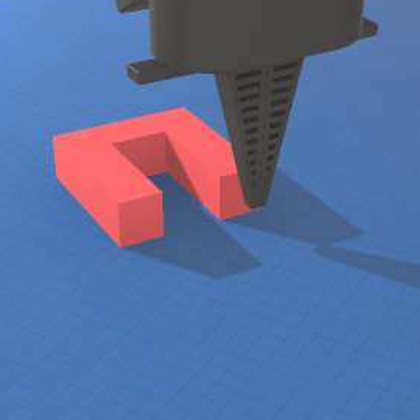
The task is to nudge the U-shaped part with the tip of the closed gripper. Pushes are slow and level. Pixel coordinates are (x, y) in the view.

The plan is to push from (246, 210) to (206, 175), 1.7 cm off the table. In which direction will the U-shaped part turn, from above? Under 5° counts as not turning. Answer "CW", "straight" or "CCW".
CCW
